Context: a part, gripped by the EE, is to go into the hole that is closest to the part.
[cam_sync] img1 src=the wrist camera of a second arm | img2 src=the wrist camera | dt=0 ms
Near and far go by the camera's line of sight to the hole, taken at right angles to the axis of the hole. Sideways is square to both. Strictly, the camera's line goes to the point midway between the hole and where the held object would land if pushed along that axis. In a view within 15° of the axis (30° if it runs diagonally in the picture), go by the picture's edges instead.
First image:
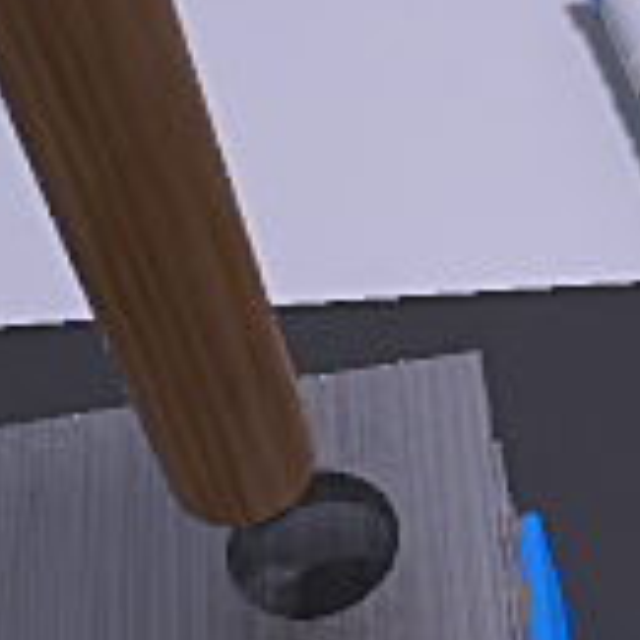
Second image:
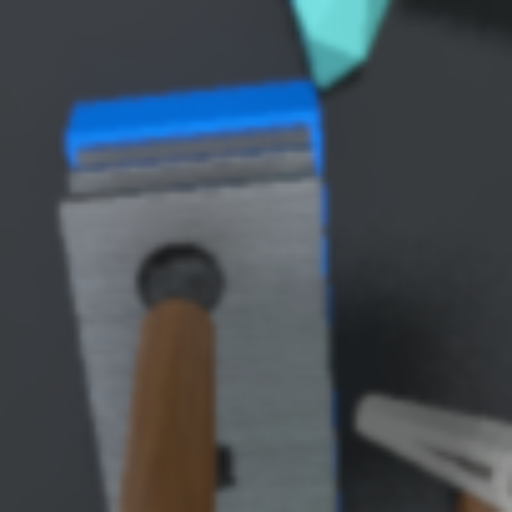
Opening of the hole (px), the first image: (312, 543)
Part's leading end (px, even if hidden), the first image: (244, 470)
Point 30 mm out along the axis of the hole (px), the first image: (233, 331)
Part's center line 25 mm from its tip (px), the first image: (172, 280)
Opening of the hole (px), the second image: (180, 283)
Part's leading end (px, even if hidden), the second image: (177, 331)
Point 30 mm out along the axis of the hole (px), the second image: (174, 367)
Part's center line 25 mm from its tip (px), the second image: (173, 407)
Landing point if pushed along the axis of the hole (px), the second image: (179, 301)
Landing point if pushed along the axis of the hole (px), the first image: (274, 544)
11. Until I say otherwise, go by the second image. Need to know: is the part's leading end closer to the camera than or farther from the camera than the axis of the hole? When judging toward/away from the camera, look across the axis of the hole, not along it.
Farther
